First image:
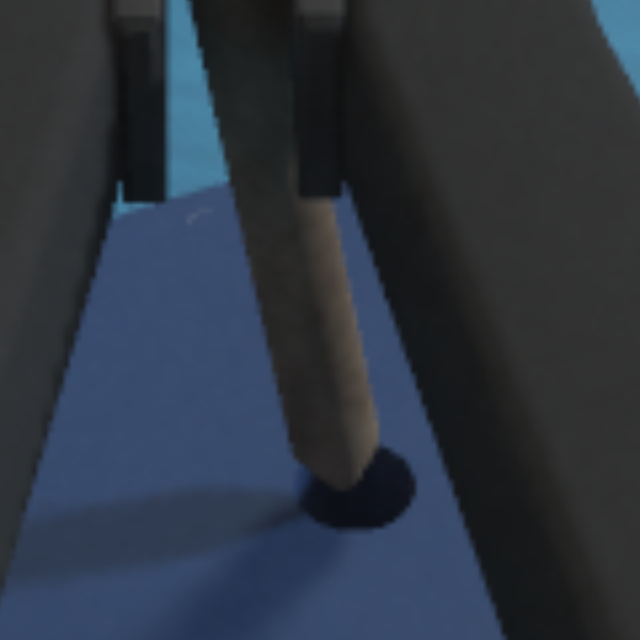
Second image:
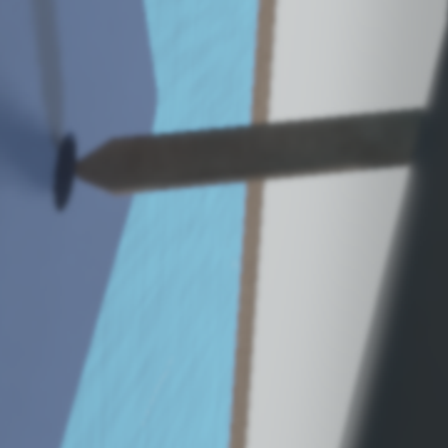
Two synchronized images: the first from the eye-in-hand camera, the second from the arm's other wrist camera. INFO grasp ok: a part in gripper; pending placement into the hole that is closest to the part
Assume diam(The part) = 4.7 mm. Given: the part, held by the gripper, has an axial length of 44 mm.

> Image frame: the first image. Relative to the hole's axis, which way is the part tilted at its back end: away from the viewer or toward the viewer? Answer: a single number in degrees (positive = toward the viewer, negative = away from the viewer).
-4
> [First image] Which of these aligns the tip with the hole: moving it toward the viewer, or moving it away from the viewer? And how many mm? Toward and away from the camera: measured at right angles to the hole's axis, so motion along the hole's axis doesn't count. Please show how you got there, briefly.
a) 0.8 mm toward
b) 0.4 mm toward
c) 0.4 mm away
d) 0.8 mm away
The first image: tip at [343, 479], hole at [354, 485]
The second image: tip at [78, 170], hole at [65, 171]
Let g be the gap along the axis, d the offset away from the first image's camera, and s the offset to the right in the first image
s ≈ -0.6 mm
In the first image it looks 0.3 mm out along the axis: 0.67 g + 0.74 d = 0.3
In the second image it looks 1.0 mm out along the axis: 0.96 g + 0.23 d + 0.13 s = 1.0
Solving: g = 1.3 mm, d = -0.8 mm
Answer: d
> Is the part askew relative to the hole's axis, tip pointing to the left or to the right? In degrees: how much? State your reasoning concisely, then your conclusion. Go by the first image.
Tip at [343, 479]
30 mm back along its center line: [243, 19]
If it were straight, that would be at [346, 43]
The difference has a component of 103.7 px to the left
At about 21.35 px/mm, that's 103.7 / 21.35 = 4.9 mm
Its back end leans asin(4.9 / 30) = 9° that way, so its tip points to the right
Answer: right, 9°
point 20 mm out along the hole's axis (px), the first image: [357, 210]
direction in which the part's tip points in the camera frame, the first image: [0.16, 0.76, 0.64]
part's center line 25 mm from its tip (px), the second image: [390, 139]
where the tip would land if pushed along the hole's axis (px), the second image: [62, 168]
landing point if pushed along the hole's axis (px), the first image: [343, 495]
